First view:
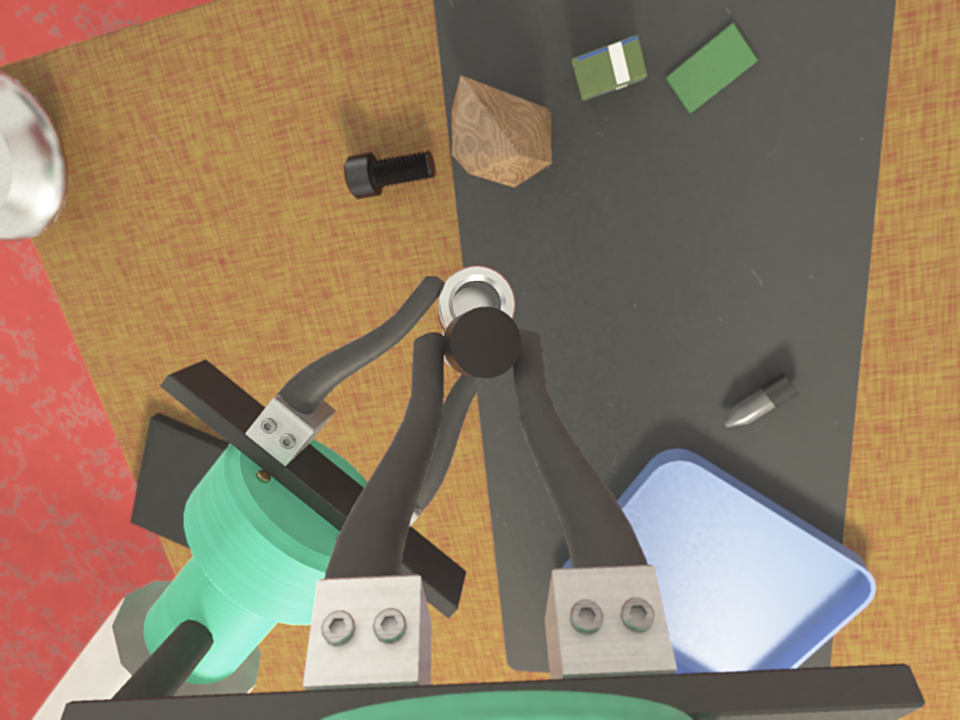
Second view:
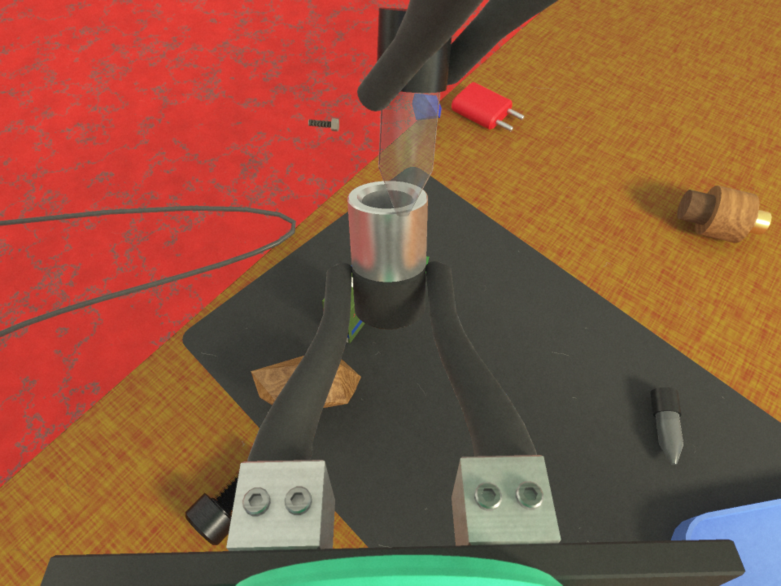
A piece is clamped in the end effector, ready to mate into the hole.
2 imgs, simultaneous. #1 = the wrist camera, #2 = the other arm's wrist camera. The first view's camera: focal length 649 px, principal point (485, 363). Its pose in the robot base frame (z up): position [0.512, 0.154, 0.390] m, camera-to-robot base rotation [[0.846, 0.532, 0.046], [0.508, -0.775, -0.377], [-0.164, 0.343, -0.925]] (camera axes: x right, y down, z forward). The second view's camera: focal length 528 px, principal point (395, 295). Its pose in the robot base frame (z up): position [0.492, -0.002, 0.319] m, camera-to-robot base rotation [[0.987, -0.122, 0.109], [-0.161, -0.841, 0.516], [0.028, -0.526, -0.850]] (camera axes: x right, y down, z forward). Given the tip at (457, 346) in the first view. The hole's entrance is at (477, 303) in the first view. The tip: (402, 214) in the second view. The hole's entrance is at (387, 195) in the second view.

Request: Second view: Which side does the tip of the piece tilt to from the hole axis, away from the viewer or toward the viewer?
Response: toward

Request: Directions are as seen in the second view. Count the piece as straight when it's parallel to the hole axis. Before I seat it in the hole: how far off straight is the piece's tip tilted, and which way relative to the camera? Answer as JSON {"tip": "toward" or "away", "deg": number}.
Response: {"tip": "toward", "deg": 4.0}

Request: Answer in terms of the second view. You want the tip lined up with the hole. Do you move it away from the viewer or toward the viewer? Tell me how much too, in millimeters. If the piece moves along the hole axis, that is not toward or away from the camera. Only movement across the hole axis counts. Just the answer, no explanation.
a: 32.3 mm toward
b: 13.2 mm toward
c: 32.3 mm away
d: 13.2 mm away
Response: d

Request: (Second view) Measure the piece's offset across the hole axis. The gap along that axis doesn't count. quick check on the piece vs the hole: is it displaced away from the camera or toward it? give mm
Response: toward the camera, 13.2 mm
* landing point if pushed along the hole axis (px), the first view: (457, 346)
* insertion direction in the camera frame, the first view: [-0.08, -0.01, 1.00]
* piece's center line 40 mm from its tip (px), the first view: (482, 343)
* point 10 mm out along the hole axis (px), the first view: (480, 300)
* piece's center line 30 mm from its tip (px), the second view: (411, 87)
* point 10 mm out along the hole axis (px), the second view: (386, 160)

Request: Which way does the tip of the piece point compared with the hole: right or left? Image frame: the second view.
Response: Left

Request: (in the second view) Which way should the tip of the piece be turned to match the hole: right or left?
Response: Right
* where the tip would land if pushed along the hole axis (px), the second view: (402, 216)

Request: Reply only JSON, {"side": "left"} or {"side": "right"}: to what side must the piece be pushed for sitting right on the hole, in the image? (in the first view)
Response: {"side": "right"}

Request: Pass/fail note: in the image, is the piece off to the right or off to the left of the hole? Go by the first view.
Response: Off to the left
